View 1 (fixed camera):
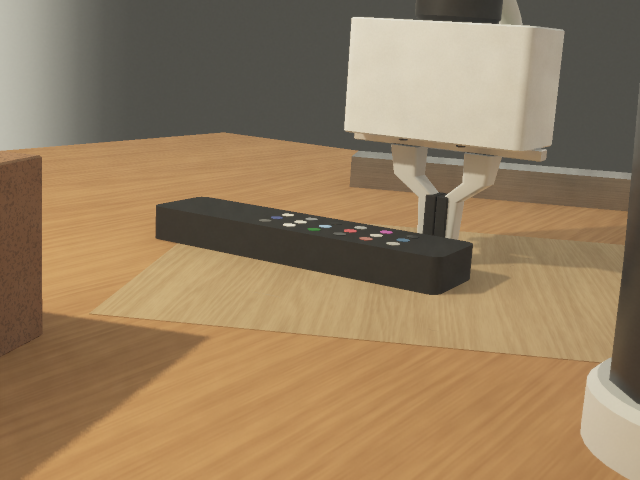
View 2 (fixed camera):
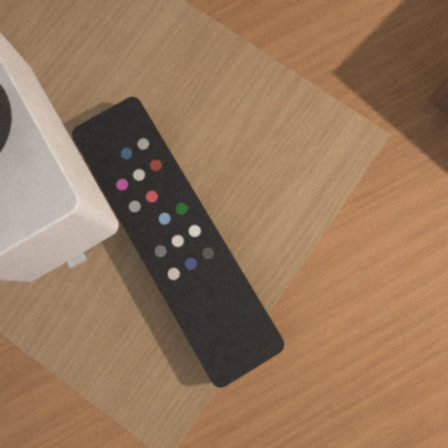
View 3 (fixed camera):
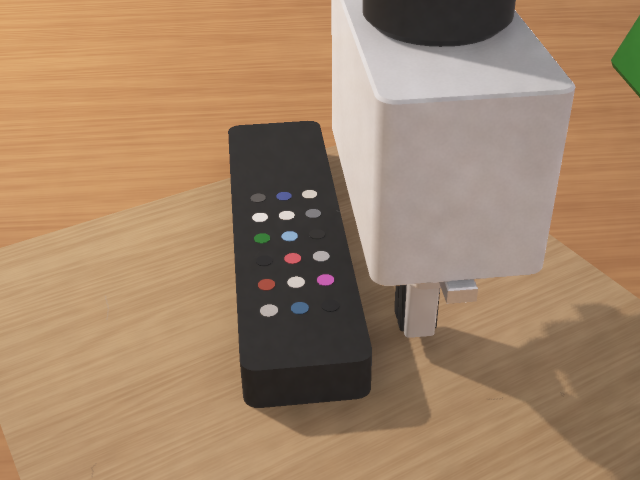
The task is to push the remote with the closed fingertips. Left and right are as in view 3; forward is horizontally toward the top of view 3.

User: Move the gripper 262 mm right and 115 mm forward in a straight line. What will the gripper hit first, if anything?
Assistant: The solid steel bar
